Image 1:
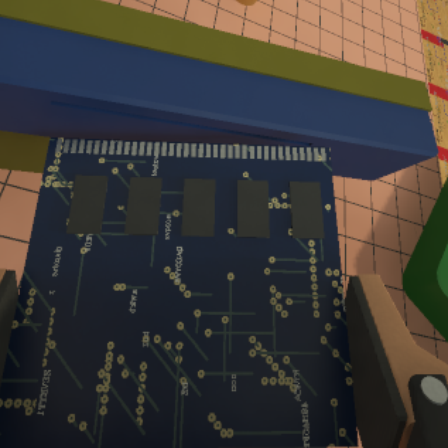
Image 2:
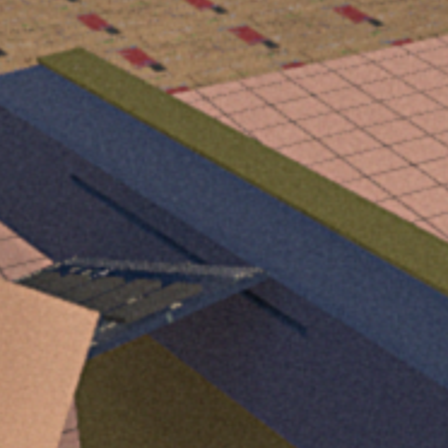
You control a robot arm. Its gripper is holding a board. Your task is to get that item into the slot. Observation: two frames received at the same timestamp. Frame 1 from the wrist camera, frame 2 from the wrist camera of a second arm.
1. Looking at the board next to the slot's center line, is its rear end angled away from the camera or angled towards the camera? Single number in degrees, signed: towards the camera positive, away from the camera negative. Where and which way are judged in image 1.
-3

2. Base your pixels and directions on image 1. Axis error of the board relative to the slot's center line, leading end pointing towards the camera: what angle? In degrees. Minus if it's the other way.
3

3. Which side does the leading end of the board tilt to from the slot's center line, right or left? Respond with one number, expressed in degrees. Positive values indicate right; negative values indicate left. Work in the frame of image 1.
1

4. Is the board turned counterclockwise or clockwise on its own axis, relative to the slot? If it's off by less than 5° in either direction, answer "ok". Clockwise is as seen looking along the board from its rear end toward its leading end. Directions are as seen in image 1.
counterclockwise

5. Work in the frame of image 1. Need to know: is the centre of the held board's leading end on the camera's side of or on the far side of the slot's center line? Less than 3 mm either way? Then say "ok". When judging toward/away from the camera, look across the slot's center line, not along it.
ok

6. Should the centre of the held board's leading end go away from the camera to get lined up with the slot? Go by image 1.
no

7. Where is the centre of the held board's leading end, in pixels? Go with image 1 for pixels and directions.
x=192, y=143

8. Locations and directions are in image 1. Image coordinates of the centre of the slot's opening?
x=195, y=126

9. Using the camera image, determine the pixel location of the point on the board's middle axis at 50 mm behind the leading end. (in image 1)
x=182, y=362

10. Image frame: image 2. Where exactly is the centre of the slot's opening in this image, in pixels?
x=176, y=247

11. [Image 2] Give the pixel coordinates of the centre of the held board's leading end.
x=158, y=265

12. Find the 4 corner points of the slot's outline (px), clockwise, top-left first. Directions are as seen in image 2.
x=72, y=173, x=302, y=325, x=303, y=337, x=73, y=184

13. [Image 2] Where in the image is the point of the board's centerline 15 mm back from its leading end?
x=85, y=296

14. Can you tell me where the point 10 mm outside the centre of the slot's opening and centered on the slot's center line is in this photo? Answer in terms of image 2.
x=129, y=264

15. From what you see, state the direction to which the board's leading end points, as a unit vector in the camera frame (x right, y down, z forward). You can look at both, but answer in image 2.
[0.80, -0.34, 0.50]

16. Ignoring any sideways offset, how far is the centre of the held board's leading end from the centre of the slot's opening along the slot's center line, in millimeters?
4.1 mm

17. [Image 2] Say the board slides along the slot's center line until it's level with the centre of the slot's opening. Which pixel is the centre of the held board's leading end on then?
x=177, y=258

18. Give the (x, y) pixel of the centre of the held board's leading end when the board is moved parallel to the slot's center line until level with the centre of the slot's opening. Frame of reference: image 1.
x=192, y=129
